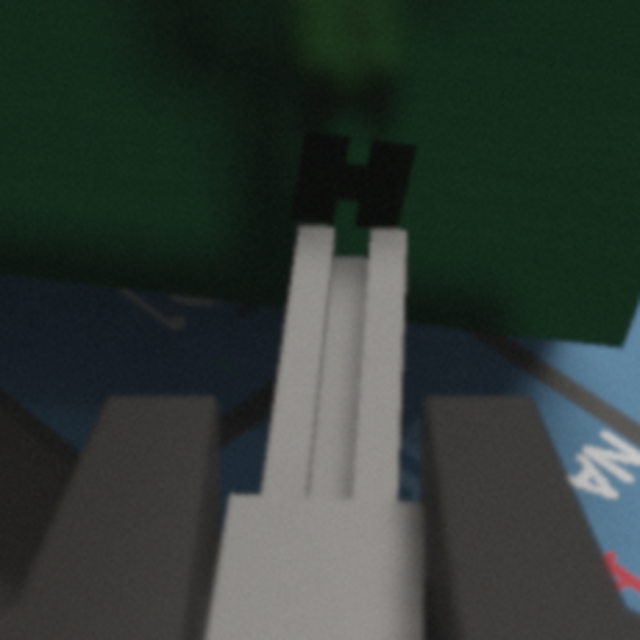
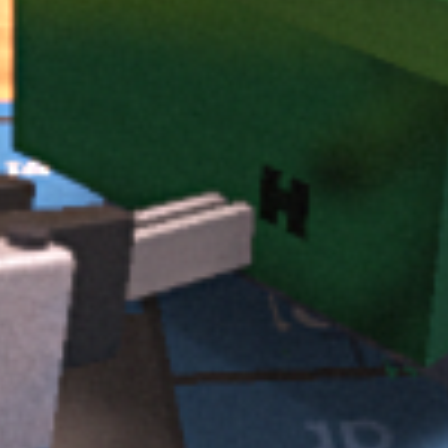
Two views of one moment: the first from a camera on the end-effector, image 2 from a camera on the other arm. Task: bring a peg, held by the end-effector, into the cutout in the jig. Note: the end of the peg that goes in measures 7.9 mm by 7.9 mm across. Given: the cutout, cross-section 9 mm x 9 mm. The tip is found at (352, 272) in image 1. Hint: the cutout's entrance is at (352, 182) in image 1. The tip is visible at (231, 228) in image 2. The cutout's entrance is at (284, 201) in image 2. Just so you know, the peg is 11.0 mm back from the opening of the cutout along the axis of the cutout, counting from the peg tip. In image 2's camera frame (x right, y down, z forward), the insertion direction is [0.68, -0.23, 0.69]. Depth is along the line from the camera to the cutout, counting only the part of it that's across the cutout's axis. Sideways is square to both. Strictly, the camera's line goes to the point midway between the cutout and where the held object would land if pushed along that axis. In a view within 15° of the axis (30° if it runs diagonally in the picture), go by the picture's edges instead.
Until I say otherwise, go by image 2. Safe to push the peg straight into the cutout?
Not yet. Tilt the peg's back end 8 deg down in the image, pivoting on its tip. Turn it 9 deg clockwise, as seen from its back end. Then slide it straight in.
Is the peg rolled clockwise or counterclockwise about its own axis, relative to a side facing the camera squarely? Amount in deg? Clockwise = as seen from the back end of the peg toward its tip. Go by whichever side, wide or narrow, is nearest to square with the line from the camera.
Can't tell exactly from this view: somewhere between 34 deg clockwise and 6 deg clockwise. A closer look or another angle would help.
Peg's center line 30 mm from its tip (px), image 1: (328, 548)
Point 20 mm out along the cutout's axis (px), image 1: (353, 355)
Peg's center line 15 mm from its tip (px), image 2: (150, 250)
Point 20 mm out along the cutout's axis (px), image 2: (186, 251)
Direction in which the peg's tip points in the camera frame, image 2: [0.72, -0.09, 0.69]
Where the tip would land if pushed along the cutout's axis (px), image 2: (283, 201)
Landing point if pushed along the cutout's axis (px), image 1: (351, 183)
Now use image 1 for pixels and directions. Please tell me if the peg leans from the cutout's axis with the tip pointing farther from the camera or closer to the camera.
Farther
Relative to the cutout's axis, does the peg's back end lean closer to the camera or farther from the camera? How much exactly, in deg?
Closer, 8 deg
